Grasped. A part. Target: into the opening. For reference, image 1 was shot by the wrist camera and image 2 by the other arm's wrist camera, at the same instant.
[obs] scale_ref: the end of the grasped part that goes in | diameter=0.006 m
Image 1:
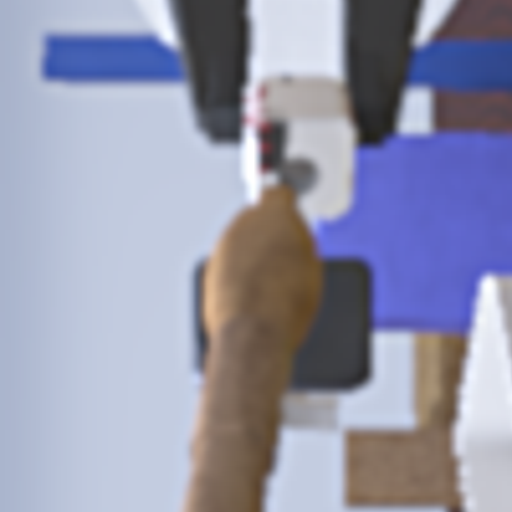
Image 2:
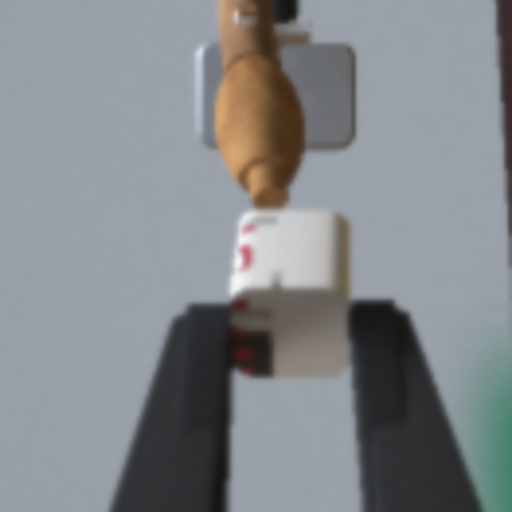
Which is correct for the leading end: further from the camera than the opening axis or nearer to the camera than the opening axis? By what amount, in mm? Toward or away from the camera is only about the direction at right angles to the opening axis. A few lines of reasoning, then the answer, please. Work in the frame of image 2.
Leading end at (270, 200), opening at (290, 248)
Gap along the axis ≈ 18.2 mm
Pushed straight in, it lands at (262, 276)
Its miss has a component of 30.6 px further from the camera
Scale that way ≈ 5.36 px/mm
Offset = 30.6 / 5.36 = 5.7 mm
Answer: 5.7 mm further

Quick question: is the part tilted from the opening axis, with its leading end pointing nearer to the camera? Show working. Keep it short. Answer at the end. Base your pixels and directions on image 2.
Leading end at (270, 200)
50 mm back along its center line: (244, 10)
If it were straight, that would be at (286, 43)
The difference has a component of 31.9 px nearer to the camera
At about 4.69 px/mm, that's 31.9 / 4.69 = 6.8 mm
Its tail end leans asin(6.8 / 50) = 8° that way, so its leading end points further from the camera
Answer: no
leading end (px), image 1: (277, 200)
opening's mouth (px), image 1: (297, 176)
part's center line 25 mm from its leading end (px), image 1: (257, 317)
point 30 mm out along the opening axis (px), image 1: (312, 277)
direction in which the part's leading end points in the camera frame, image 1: [0.11, -0.71, 0.69]
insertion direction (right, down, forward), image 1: [-0.04, -0.60, 0.80]
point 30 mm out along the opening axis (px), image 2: (299, 130)
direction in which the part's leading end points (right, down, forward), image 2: [0.14, 0.71, -0.69]
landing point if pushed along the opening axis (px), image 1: (270, 144)

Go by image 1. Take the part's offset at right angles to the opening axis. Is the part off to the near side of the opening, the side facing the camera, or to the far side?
near
